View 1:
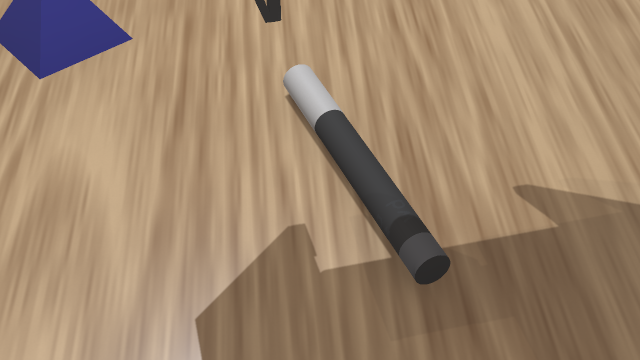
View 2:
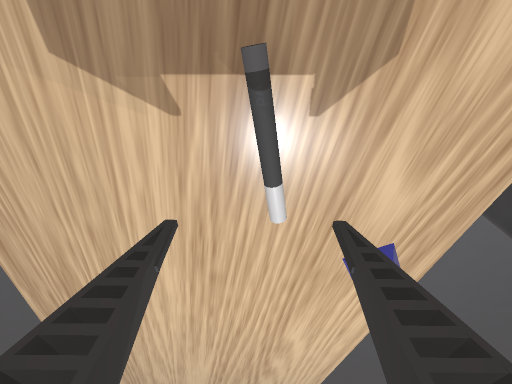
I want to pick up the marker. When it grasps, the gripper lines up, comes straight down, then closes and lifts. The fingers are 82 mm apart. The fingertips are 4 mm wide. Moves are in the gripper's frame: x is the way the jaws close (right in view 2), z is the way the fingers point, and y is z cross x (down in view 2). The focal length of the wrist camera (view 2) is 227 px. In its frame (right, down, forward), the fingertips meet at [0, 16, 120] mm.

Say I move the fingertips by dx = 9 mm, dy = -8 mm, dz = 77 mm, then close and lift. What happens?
It's held firmly, and lifts cleanly.

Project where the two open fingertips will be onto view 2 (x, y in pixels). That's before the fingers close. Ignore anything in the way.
[215, 149] and [319, 150]

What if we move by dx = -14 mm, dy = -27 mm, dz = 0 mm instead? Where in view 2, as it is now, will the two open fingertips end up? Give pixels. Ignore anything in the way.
[137, 178] and [314, 179]

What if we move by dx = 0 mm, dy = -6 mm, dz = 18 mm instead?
[184, 194] and [326, 194]

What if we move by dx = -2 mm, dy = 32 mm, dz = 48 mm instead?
[200, 211] and [304, 211]

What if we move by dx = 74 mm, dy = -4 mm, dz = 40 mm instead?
[304, 178] and [427, 179]

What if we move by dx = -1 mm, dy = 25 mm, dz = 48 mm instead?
[201, 204] and [308, 205]

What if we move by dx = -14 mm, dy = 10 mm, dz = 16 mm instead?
[164, 216] and [298, 217]

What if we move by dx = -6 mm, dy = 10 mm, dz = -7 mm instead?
[166, 245] and [321, 246]
